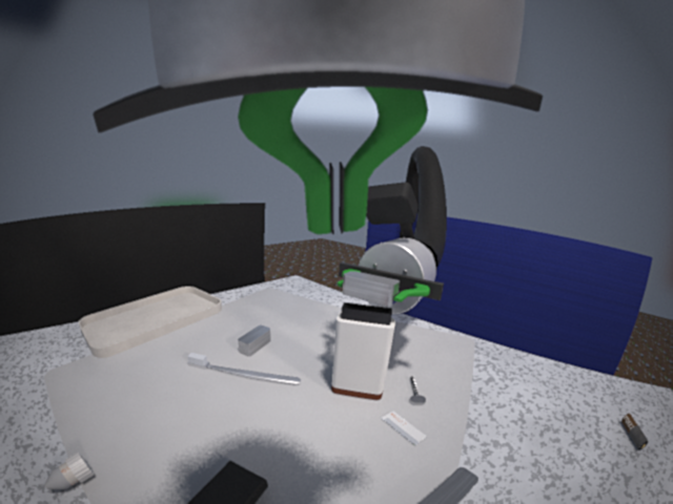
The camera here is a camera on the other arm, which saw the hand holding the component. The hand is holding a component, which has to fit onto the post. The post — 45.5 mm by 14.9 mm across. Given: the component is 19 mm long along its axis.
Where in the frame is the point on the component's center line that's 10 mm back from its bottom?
(370, 287)

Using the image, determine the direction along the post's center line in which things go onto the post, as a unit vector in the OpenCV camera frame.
[-0.06, 0.98, 0.21]

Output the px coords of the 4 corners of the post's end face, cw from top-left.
(344, 301), (392, 307), (392, 314), (340, 307)

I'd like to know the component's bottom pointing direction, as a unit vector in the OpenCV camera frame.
[-0.06, 0.98, 0.18]

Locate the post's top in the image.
(367, 308)

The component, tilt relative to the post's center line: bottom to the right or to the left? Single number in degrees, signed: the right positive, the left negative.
0

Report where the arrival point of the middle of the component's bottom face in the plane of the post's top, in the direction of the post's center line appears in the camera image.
(368, 305)

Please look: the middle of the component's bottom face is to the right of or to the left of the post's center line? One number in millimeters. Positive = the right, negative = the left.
0.8

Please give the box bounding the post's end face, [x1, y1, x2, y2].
[340, 301, 392, 314]

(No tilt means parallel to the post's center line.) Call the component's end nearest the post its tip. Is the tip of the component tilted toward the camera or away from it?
toward

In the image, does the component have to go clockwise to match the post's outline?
No.

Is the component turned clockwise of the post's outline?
Yes.

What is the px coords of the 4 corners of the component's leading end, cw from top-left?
(340, 294), (351, 289), (398, 300), (390, 307)

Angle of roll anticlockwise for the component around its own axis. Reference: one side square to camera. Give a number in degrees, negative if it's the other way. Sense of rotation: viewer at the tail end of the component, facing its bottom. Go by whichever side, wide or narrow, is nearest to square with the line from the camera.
-25

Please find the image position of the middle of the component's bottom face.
(369, 297)

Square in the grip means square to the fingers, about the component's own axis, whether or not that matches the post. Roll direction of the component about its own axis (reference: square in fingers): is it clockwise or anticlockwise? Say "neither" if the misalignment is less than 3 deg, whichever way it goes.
neither

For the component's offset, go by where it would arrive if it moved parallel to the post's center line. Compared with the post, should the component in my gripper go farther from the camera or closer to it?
It should go closer to the camera.

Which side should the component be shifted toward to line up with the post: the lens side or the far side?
the lens side
